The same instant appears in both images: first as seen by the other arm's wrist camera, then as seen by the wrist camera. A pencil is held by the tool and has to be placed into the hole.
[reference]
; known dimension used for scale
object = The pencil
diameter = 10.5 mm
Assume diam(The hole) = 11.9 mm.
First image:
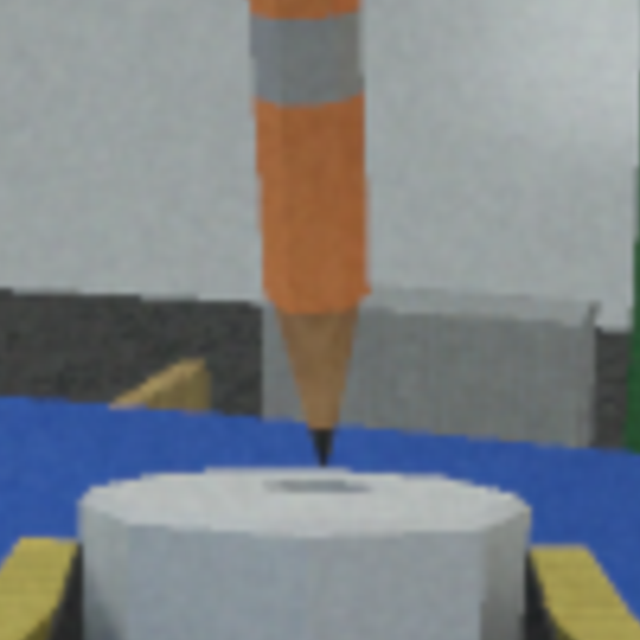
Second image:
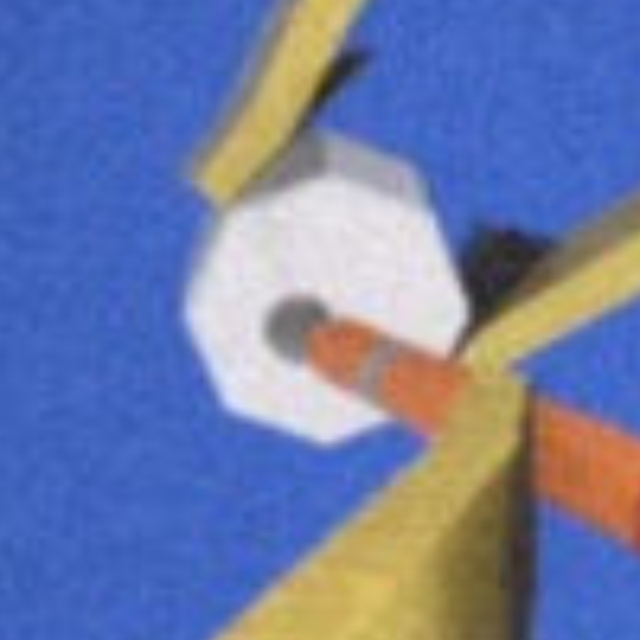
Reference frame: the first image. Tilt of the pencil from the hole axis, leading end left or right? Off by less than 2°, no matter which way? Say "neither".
right
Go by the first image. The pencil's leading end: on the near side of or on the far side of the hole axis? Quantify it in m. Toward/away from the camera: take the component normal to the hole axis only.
0.0003 m to the near side
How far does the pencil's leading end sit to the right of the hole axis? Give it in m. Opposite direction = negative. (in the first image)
0.0004
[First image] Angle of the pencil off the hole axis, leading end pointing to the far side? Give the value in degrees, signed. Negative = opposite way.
20
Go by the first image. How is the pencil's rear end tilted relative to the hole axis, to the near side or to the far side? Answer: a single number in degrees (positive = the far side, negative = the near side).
-20
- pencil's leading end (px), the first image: (323, 464)
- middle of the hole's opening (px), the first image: (319, 486)
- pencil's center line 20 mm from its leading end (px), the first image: (316, 282)
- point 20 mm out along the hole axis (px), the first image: (322, 295)
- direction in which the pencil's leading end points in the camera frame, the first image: [0.04, 0.88, 0.48]
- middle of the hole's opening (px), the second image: (300, 329)
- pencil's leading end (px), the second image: (300, 331)
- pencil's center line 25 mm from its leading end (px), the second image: (353, 357)
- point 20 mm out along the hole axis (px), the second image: (304, 378)
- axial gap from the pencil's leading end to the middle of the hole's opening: 0.0024 m
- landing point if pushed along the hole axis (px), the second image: (299, 326)
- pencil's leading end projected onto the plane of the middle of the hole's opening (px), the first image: (323, 486)
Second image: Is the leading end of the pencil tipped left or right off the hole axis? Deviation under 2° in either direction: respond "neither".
left
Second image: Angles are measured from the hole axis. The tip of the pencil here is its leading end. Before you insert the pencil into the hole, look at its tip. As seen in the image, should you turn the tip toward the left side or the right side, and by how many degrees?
The right side, 17 degrees
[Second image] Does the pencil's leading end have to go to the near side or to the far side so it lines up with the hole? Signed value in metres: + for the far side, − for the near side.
0.0006
